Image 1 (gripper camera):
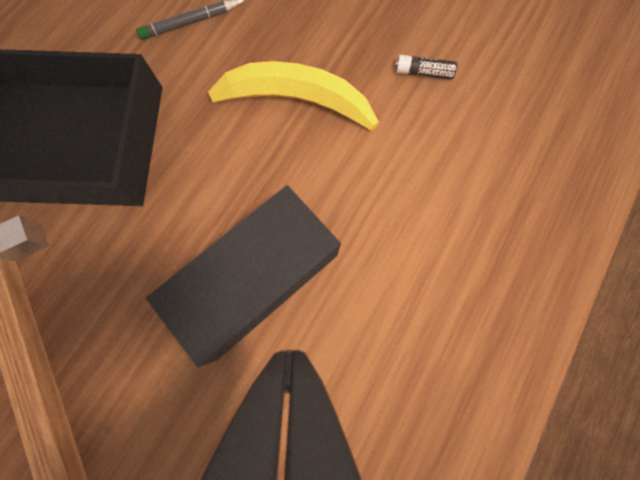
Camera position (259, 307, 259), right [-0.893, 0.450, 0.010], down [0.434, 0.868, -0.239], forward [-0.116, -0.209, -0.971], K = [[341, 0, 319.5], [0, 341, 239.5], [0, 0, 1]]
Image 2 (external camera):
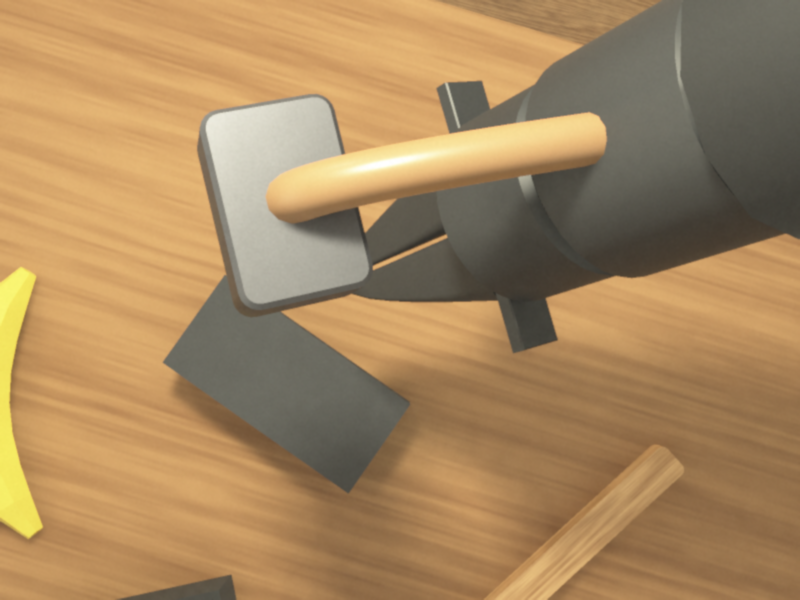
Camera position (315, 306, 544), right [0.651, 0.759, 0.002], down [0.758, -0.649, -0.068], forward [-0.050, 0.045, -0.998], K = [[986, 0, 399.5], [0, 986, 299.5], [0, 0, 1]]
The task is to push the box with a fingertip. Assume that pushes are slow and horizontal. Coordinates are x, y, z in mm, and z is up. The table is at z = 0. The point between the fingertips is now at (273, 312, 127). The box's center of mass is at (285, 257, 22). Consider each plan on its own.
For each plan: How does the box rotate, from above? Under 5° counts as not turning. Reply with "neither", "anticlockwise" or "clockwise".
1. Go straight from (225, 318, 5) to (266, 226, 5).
anticlockwise
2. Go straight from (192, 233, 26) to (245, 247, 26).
neither
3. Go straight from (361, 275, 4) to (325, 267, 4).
neither
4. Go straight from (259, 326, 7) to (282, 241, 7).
anticlockwise
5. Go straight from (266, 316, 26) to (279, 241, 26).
anticlockwise
